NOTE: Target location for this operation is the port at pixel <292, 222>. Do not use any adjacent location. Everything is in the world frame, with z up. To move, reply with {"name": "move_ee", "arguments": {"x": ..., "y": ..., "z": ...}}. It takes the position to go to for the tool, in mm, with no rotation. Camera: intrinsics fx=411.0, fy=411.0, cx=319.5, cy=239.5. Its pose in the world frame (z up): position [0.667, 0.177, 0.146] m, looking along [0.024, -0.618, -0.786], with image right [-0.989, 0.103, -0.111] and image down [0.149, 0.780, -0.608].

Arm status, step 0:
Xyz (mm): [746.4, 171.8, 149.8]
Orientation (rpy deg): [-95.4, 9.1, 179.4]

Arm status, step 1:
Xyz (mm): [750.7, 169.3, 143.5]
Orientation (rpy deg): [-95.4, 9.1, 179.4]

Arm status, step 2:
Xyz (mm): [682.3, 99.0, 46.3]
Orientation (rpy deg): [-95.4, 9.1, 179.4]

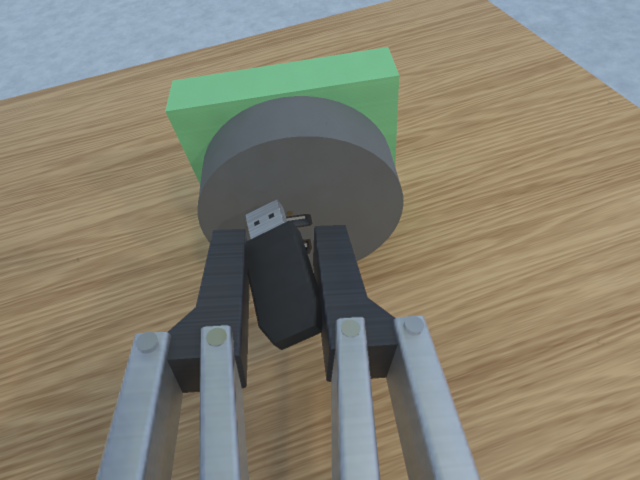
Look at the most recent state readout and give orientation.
[-95.4, 9.1, 179.4]

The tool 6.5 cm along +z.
{"name": "move_ee", "arguments": {"x": 682.3, "y": 99.0, "z": 111.3}}

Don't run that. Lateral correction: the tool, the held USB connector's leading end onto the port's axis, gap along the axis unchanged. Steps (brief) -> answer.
Now at [682.3, 99.0, 46.3]
Move by [-7.3, 0.1, -15.3]
x: 682.3 - 7.3 = 675.0
y: 99.0 + 0.1 = 99.1
z: 46.3 - 15.3 = 31.0
Answer: {"name": "move_ee", "arguments": {"x": 675.0, "y": 99.1, "z": 31.0}}
